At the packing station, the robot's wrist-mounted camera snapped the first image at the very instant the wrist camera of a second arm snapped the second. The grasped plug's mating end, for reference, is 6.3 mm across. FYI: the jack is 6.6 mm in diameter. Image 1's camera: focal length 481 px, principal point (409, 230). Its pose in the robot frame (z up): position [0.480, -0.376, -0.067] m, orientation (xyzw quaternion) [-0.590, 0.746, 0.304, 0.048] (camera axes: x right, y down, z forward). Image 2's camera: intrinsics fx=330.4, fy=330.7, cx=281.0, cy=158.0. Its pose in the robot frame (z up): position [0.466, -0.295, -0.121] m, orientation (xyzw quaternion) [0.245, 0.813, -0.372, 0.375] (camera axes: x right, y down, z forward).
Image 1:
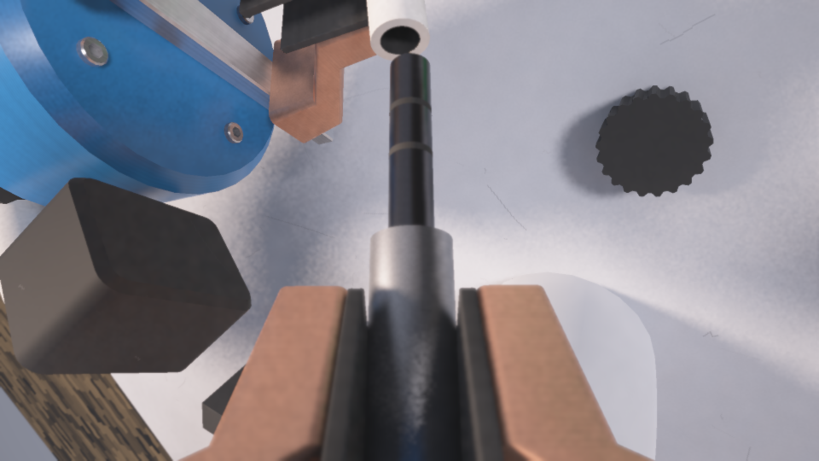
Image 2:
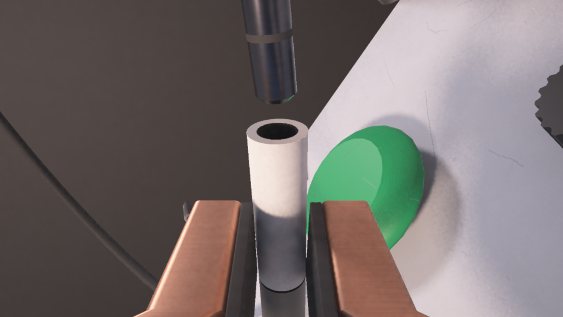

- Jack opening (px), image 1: (400, 40)
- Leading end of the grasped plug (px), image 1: (410, 62)
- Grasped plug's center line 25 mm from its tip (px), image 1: (411, 207)
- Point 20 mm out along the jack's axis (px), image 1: (412, 149)
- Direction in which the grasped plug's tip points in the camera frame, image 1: [-0.01, -0.93, 0.38]
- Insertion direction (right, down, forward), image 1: [-0.10, -0.94, 0.34]
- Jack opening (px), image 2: (277, 130)
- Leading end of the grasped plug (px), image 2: (276, 98)
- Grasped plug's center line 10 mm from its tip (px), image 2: (268, 29)
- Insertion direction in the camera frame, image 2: [0.02, 0.87, 0.49]
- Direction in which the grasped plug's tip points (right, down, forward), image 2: [0.10, 0.83, 0.54]
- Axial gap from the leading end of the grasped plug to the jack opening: 5 mm
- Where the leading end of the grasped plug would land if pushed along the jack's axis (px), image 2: (277, 127)
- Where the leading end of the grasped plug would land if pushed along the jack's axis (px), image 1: (407, 37)

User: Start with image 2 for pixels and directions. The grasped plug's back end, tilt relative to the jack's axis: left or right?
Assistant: Left

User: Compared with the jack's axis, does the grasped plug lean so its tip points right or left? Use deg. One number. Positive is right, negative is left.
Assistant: 4.3

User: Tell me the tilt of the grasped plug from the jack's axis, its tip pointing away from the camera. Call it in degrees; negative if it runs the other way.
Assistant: 3.9

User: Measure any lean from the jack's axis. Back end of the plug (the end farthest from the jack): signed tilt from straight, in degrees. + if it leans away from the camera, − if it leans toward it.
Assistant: -3.9°

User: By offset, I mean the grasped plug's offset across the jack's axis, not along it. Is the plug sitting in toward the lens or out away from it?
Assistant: out

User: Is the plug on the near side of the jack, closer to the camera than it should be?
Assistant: No

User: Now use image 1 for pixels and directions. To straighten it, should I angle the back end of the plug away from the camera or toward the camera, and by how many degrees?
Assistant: Away from the camera, 2.5 degrees

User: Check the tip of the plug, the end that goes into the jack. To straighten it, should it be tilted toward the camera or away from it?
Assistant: Toward the camera
